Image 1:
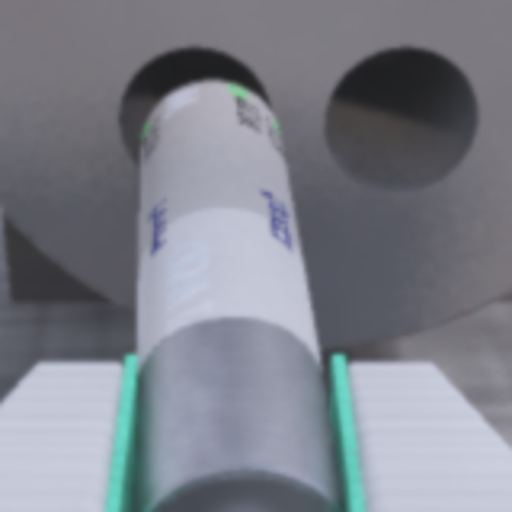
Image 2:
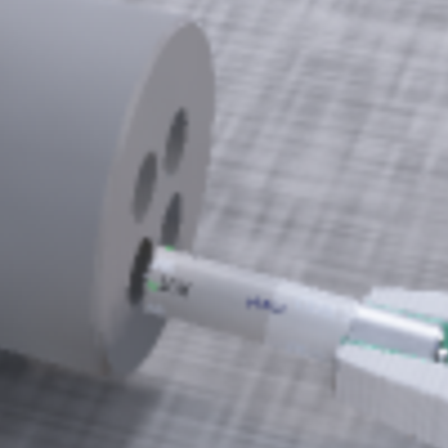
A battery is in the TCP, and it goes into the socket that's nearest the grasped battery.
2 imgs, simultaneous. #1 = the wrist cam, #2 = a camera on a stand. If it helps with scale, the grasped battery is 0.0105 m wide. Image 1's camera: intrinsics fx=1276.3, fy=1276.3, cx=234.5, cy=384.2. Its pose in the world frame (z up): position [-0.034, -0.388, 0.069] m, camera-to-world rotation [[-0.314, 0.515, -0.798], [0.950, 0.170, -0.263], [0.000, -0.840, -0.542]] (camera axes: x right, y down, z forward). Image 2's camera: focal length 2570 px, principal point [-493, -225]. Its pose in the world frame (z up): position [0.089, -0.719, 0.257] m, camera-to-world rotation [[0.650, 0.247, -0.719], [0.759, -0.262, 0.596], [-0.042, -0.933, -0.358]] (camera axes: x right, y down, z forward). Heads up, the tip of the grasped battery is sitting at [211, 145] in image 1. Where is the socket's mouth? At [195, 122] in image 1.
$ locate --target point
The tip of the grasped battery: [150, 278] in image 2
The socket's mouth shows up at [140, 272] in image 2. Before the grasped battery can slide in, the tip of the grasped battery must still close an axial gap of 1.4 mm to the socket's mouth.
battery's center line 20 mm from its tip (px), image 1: [221, 286]
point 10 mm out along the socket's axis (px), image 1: [192, 175]
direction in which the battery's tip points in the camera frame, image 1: [-0.05, -0.59, 0.80]
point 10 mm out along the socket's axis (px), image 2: [202, 288]
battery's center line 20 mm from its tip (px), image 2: [277, 314]
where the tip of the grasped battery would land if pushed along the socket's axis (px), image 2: [142, 276]
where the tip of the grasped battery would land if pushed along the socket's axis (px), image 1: [211, 138]

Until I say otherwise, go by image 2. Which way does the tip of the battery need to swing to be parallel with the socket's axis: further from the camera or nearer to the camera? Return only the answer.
further

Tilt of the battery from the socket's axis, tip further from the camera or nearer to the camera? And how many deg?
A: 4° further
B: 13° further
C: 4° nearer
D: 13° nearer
C

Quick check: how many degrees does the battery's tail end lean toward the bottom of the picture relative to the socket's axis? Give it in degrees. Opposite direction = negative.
1

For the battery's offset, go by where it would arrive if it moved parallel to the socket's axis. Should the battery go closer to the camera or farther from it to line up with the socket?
Closer

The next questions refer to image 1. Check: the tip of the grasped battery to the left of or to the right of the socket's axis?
right

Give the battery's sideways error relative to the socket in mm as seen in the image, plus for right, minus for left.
+1.3 mm
